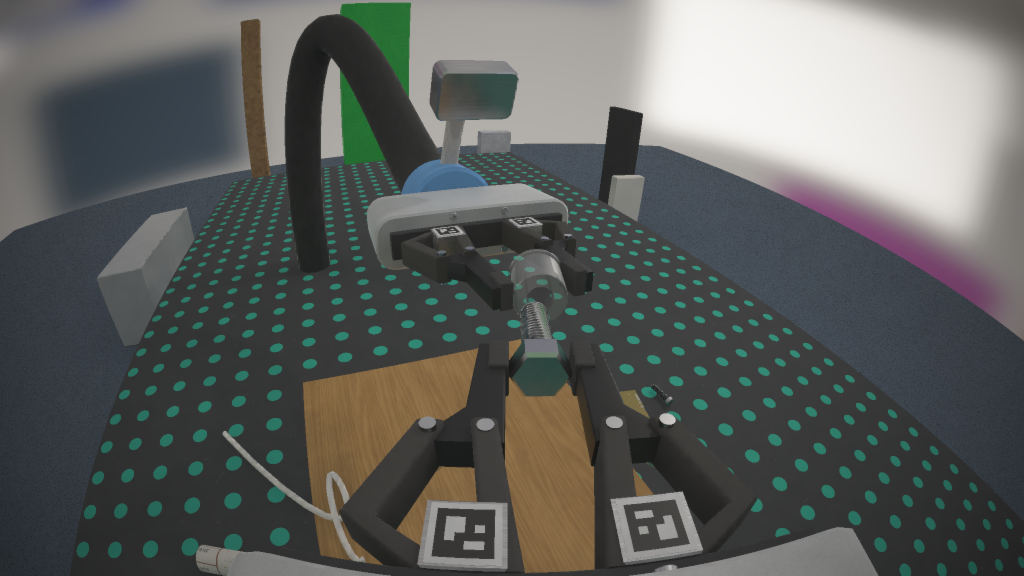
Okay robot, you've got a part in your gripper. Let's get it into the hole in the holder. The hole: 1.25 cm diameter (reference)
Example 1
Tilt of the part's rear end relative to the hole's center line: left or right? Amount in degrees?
Left, 1 degree

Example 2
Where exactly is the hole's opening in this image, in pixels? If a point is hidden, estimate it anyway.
(540, 299)

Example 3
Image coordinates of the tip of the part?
(533, 313)

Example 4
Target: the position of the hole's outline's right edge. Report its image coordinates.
(554, 297)

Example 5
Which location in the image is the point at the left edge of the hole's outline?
(526, 301)

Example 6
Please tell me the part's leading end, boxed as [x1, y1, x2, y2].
[520, 301, 547, 325]

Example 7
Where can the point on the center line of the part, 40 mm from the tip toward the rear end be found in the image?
(540, 370)

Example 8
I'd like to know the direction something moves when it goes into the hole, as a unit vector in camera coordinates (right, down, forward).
[-0.03, -0.43, 0.90]

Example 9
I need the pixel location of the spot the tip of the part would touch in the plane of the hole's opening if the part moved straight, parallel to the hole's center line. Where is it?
(531, 299)
